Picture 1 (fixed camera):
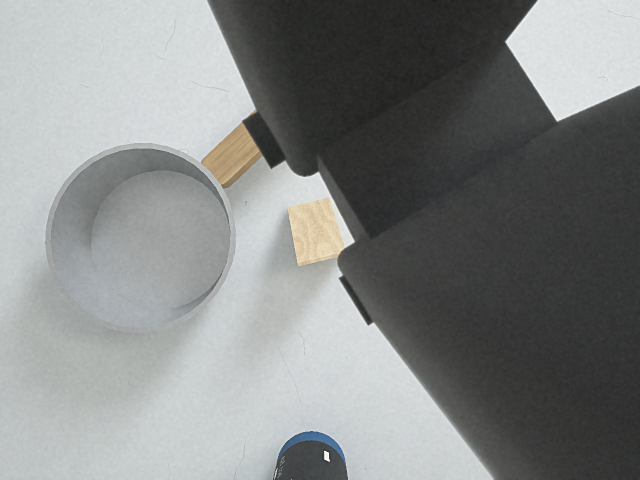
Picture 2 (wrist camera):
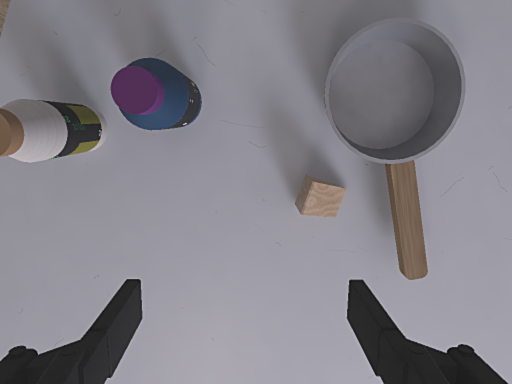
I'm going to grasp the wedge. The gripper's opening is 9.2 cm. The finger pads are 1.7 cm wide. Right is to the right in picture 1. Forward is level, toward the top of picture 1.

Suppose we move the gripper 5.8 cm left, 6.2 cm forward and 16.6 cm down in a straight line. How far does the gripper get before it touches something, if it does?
All the way
